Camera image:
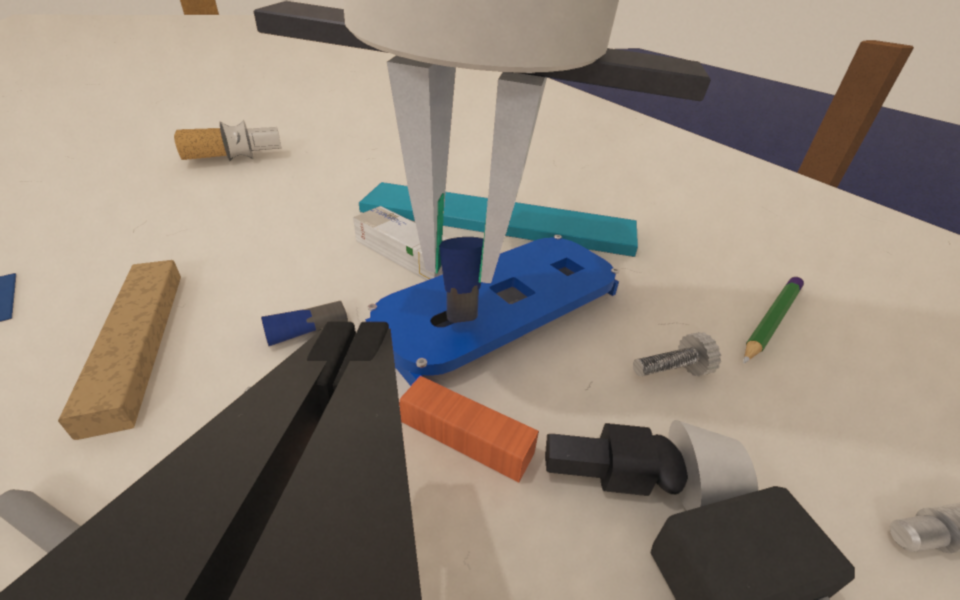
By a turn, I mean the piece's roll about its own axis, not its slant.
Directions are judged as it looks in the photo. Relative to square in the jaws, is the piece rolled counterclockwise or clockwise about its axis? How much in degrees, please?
Counterclockwise, 24.3 degrees
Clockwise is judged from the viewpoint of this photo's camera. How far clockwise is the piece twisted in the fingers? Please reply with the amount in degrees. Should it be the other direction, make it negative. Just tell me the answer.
-24.3
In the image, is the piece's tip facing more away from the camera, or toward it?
Away
